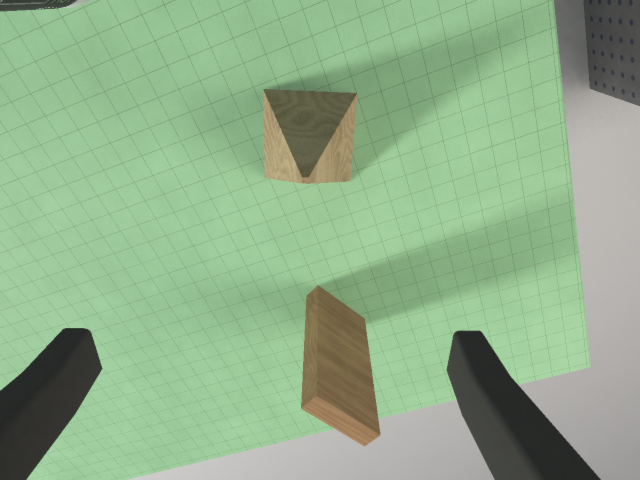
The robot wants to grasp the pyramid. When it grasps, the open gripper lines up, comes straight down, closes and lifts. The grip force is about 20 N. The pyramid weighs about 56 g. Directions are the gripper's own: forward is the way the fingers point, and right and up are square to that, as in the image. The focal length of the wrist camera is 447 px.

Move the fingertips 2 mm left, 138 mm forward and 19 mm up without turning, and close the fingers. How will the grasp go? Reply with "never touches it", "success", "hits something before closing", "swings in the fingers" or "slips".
success
